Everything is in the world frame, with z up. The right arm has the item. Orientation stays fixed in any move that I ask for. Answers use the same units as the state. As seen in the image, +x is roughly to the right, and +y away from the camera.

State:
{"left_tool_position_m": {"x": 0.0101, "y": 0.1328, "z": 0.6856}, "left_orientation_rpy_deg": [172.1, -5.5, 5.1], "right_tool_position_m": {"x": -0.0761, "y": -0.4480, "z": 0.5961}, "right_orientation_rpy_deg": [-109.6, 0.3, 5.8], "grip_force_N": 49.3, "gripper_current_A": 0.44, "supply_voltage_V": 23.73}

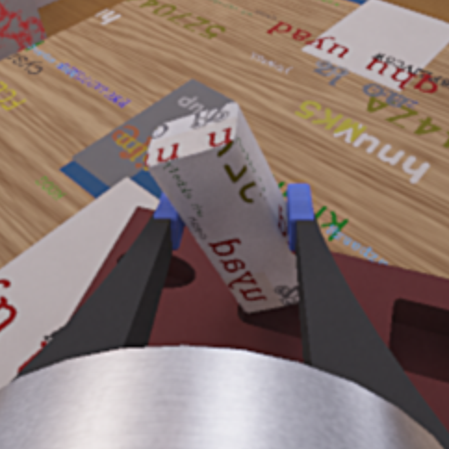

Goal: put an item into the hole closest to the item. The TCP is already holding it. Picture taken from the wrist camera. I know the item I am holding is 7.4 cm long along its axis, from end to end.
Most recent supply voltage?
23.73 V
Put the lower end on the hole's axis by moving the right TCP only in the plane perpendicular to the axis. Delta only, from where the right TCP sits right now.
{"x": 0.0025, "y": -0.0023, "z": 0.0000}
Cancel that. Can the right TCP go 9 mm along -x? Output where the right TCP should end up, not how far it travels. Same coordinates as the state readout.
{"x": -0.0851, "y": -0.4480, "z": 0.5961}
